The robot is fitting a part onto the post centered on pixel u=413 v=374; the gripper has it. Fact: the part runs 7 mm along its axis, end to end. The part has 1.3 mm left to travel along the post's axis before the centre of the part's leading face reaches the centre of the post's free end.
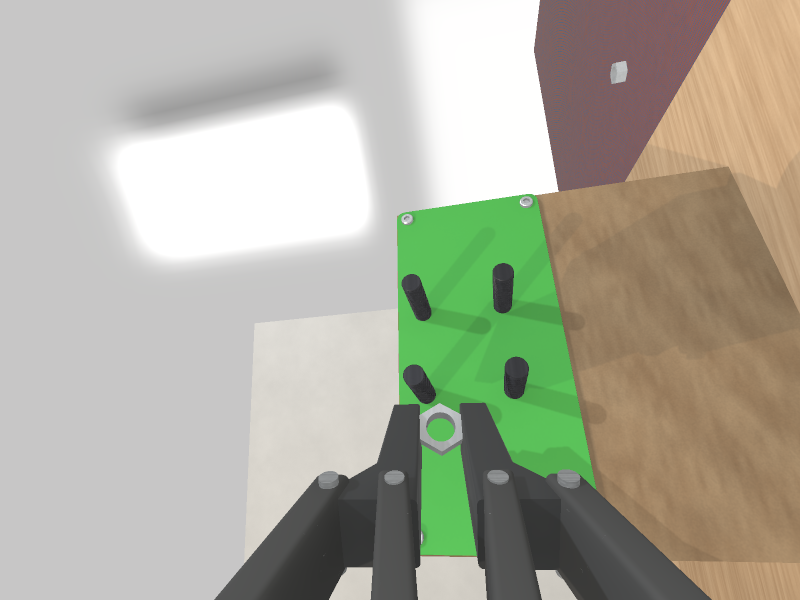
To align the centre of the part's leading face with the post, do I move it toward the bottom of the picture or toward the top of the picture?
up
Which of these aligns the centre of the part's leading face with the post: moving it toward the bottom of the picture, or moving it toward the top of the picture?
up
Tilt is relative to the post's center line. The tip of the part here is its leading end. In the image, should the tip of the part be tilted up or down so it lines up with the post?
up
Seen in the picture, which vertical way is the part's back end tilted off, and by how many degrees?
Up, 5°
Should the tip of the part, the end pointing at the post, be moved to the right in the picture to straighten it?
Yes
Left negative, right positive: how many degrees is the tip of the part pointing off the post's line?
-8°
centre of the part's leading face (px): x=440, y=432
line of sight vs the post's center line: 19°
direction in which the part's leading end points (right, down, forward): [0.09, 0.52, 0.85]
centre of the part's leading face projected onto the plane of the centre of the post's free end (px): x=441, y=432
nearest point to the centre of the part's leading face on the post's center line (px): x=412, y=373
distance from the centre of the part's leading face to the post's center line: 21.7 mm
